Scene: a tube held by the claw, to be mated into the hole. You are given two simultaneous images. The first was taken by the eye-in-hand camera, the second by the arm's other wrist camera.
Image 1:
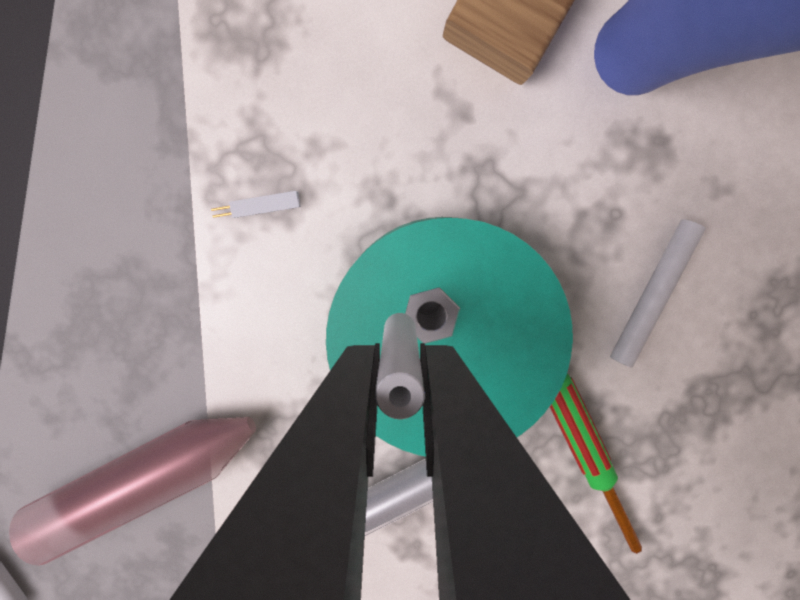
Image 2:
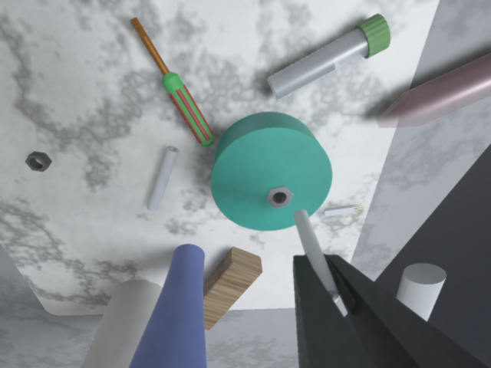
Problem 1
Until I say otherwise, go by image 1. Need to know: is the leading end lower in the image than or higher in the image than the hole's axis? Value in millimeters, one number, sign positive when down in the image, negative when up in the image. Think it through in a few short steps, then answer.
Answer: Leading end at [399, 328], hole at [431, 316]
Gap along the axis ≈ 18.8 mm
Pushed straight in, it lands at [399, 315]
Its miss has a component of 0.6 px up in the image
Scale that way ≈ 2.96 px/mm
Offset = 0.6 / 2.96 = 0.2 mm
Answer: -0.2
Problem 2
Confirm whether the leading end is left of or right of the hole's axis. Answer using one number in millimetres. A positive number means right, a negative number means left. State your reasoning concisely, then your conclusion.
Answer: Leading end at [399, 328], hole at [431, 316]
Gap along the axis ≈ 18.8 mm
Pushed straight in, it lands at [399, 315]
Its miss has a component of 31.5 px left
Scale that way ≈ 3.01 px/mm
Offset = 31.5 / 3.01 = 10.5 mm
Answer: -10.5
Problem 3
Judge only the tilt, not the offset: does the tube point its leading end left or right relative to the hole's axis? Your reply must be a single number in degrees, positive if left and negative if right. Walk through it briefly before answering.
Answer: Leading end at [399, 328]
50 mm back along its center line: [399, 381]
If it were straight, that would be at [399, 381]
The difference has a component of 0.0 px left
At about 4.91 px/mm, that's 0.0 / 4.91 = 0.0 mm
Its rear end leans asin(0.0 / 50) = 0° that way
Answer: 0
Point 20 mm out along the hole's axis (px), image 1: [435, 329]
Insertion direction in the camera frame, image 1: [0.00, -0.17, 0.99]
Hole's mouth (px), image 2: [279, 198]
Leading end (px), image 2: [300, 215]
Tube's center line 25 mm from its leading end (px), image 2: [310, 243]
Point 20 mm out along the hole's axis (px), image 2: [284, 216]
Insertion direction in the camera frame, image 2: [-0.05, -0.53, 0.84]
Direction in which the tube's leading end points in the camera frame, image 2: [-0.05, -0.53, 0.84]
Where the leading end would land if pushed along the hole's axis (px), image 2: [294, 198]
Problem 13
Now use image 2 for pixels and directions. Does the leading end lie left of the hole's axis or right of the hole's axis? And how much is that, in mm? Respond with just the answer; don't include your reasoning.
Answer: Right, 9.8 mm
